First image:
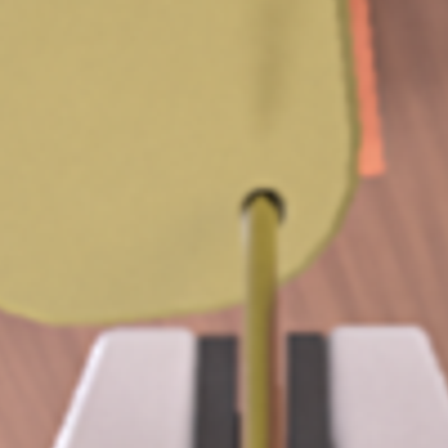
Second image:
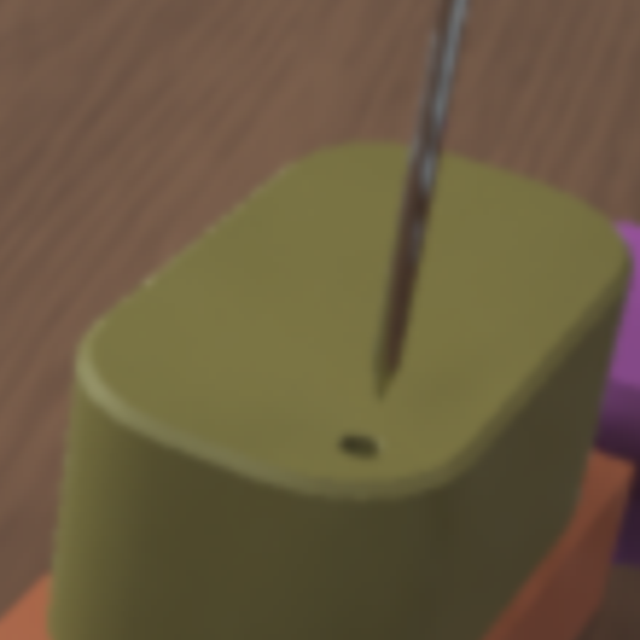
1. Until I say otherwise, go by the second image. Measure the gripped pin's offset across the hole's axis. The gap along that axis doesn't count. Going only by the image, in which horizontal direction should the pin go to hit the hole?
Leftward
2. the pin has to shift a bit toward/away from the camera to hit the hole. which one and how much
toward, 1.9 mm
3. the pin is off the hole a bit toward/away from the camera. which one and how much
away, 1.9 mm
